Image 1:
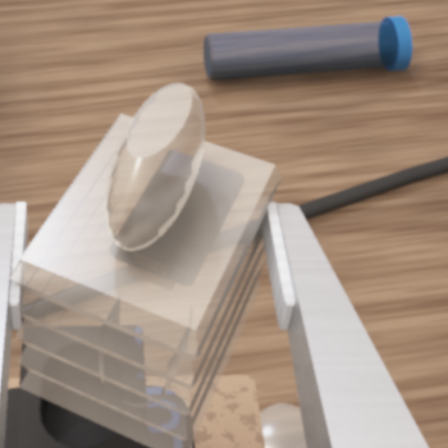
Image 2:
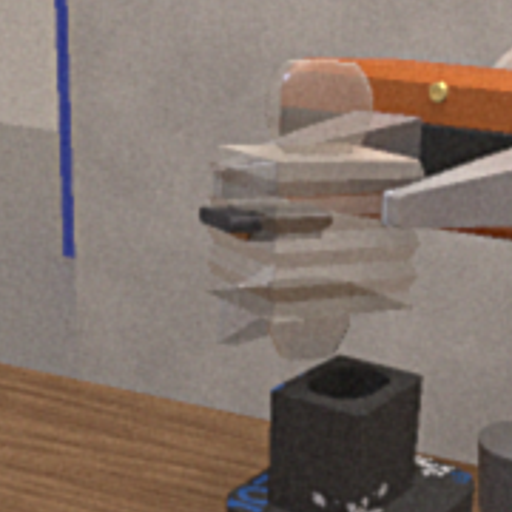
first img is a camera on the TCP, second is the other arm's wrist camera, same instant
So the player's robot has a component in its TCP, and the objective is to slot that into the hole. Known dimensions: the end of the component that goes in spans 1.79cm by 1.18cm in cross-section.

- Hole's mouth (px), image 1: (82, 391)
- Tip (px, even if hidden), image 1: (143, 375)
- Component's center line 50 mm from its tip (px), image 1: (157, 160)
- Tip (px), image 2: (306, 353)
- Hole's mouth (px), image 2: (349, 381)
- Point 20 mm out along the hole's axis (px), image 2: (355, 286)
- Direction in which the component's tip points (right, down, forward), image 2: [-0.07, 0.94, 0.32]
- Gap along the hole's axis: 3.8 mm
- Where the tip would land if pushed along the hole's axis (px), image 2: (305, 371)
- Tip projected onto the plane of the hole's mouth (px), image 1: (142, 388)
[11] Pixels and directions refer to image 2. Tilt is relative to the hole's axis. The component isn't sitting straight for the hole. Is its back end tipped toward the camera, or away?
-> Away
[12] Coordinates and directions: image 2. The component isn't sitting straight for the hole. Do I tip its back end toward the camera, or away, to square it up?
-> Toward
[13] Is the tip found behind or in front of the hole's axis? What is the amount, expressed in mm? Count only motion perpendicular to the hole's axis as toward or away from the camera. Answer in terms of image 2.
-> Behind, 4.7 mm
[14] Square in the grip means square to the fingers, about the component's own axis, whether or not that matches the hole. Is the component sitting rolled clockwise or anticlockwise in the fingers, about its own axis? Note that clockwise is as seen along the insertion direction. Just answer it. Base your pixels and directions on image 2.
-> Clockwise
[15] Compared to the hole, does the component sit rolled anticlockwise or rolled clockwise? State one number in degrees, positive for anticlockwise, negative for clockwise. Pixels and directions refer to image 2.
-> -26
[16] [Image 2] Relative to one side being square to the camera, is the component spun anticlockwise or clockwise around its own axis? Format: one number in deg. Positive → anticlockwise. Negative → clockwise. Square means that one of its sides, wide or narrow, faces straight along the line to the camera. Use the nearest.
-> 33
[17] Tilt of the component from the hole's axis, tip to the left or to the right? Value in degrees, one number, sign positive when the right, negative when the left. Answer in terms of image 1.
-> -1
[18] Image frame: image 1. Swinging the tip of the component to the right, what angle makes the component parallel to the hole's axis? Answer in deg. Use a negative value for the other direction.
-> 1
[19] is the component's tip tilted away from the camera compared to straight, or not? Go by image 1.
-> yes
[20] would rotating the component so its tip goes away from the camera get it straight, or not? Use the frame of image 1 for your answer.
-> no
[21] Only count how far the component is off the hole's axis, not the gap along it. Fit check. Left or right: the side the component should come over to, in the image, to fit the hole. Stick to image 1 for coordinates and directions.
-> Left
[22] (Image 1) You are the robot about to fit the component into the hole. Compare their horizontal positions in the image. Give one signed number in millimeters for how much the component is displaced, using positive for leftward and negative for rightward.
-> -10.1 mm
